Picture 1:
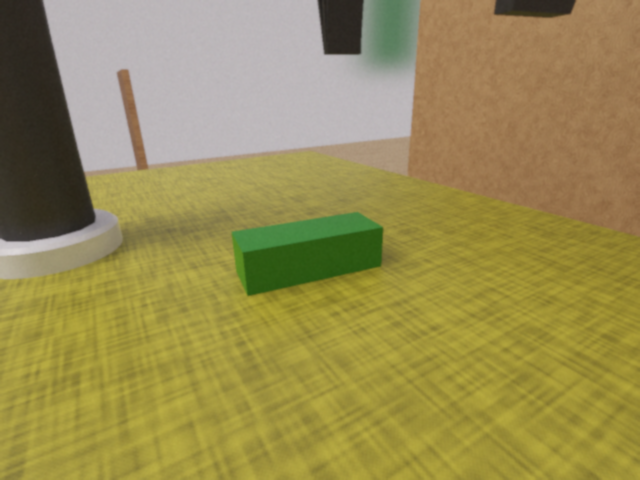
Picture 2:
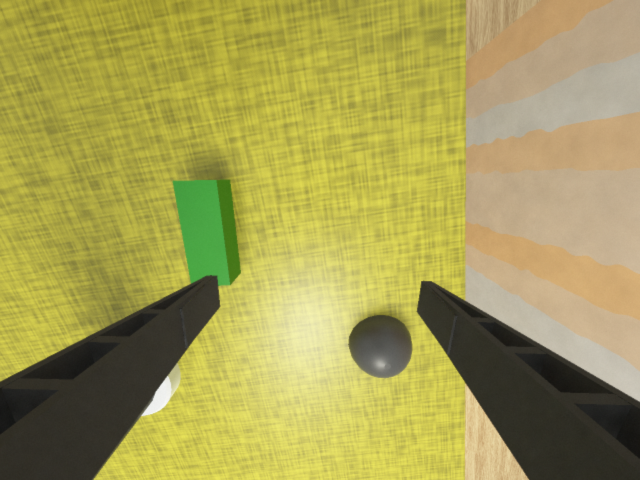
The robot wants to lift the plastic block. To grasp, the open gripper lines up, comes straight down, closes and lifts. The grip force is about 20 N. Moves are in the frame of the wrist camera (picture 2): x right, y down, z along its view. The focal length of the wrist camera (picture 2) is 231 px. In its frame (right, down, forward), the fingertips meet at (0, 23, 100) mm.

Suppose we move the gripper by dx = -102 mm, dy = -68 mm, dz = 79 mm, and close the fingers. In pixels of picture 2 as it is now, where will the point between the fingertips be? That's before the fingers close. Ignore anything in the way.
(188, 182)

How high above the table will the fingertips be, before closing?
31 mm

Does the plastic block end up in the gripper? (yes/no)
no

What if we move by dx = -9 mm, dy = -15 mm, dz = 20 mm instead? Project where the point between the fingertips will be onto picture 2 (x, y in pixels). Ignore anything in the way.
(301, 255)

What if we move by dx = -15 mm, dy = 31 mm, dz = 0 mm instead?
(283, 366)

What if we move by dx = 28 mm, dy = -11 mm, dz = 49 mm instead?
(363, 259)

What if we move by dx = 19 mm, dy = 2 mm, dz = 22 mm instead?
(354, 288)
